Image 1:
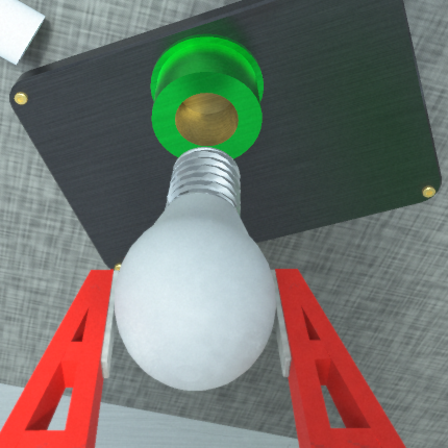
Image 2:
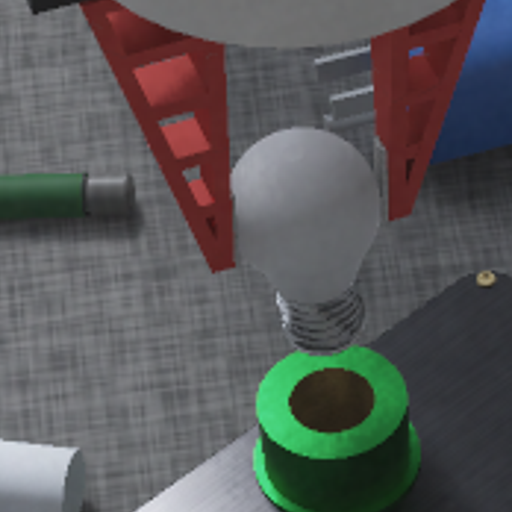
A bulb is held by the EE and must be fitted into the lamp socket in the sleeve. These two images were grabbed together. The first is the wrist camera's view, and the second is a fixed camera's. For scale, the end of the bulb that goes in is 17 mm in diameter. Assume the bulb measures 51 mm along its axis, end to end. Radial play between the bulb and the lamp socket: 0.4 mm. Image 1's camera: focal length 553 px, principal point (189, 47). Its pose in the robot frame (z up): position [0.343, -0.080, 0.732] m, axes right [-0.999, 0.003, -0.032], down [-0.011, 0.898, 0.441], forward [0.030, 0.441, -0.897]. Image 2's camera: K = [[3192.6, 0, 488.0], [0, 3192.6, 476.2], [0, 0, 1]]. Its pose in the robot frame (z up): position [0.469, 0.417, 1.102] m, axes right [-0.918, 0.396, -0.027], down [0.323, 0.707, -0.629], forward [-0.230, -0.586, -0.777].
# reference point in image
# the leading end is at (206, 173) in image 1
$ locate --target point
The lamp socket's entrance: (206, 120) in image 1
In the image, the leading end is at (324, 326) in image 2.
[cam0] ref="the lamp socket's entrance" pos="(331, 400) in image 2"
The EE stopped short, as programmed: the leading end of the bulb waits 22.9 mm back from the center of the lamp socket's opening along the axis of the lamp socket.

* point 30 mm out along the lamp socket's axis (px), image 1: (206, 191)
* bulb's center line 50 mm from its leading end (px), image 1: (188, 369)
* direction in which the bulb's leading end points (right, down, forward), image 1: [0.09, -0.44, 0.89]
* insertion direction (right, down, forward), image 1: [0.03, -0.44, 0.90]
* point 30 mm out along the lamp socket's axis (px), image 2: (322, 302)
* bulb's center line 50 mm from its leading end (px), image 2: (293, 155)
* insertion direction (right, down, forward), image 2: [0.03, 0.63, 0.78]
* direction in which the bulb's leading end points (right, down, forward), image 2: [0.08, 0.61, 0.79]
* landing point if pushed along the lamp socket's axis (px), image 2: (332, 400)
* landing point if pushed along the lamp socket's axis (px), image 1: (206, 120)

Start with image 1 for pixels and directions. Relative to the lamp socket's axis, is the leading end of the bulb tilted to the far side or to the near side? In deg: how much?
0 degrees

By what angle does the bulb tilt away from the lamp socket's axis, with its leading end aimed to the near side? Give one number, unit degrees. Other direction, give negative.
0

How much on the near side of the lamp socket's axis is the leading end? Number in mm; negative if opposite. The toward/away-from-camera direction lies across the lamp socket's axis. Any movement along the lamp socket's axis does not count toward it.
-0.2

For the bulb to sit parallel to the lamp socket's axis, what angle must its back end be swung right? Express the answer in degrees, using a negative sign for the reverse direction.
3

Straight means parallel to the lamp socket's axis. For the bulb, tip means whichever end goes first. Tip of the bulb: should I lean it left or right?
Left.
